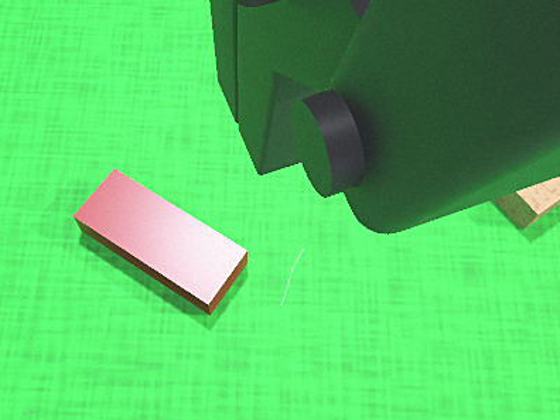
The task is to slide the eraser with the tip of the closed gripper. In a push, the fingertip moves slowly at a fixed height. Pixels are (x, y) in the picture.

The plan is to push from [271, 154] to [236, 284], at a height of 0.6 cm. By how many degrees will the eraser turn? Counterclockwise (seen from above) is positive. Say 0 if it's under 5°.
-31
